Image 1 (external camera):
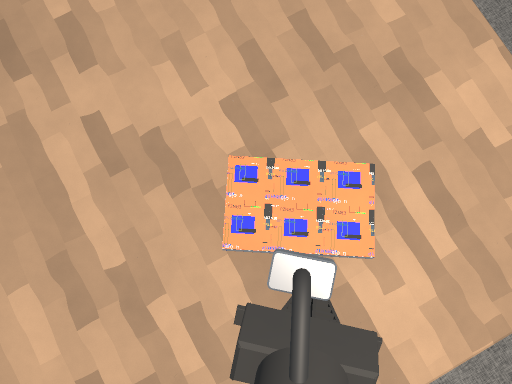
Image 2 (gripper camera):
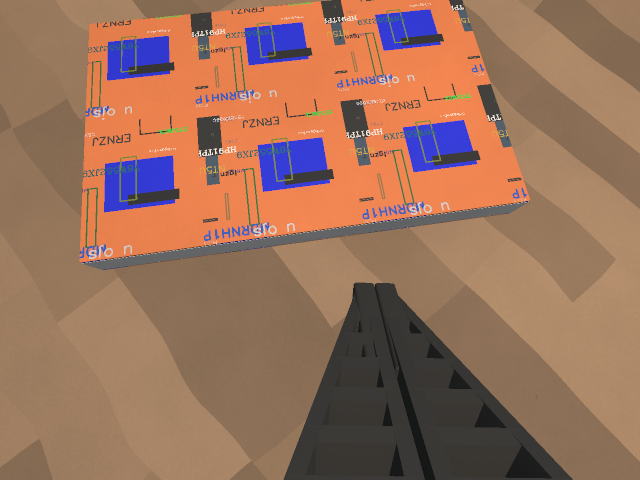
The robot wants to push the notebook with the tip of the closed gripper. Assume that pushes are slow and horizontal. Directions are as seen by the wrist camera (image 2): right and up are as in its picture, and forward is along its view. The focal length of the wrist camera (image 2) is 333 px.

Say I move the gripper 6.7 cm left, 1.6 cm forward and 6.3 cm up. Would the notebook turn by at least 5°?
Yes
